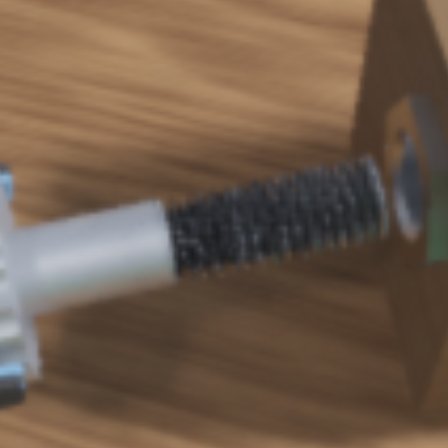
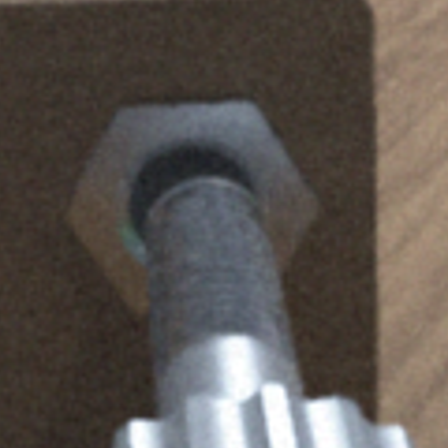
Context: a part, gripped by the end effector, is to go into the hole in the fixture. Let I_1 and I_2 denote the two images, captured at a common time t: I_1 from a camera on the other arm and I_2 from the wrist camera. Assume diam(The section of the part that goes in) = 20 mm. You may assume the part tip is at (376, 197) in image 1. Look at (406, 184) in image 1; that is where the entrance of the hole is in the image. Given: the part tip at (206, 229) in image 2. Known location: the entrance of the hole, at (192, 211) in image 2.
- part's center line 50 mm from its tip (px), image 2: (229, 402)
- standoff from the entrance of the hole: 7.5 mm
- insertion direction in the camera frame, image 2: [-0.04, -0.41, 0.91]
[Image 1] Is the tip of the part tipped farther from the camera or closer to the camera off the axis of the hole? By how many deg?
closer, 2 degrees
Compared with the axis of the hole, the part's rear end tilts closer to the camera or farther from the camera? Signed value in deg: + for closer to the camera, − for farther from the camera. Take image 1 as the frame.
-2
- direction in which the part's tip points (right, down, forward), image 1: [0.98, -0.20, 0.03]
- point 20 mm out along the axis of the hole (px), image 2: (189, 259)
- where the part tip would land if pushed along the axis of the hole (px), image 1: (408, 193)
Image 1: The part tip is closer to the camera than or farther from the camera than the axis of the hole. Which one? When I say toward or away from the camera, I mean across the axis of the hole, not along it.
closer
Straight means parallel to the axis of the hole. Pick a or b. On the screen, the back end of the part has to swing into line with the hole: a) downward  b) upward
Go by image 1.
b
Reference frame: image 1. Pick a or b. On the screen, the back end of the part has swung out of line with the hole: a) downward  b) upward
a
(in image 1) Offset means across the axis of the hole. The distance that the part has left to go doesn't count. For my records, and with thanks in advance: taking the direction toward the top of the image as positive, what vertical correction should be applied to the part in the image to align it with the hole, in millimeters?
+2.1 mm
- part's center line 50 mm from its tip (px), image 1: (161, 243)
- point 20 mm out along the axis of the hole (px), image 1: (321, 193)
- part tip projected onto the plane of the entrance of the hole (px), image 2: (206, 212)
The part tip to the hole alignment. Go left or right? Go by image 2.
left
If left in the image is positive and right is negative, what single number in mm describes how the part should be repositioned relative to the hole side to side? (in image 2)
+2.4 mm
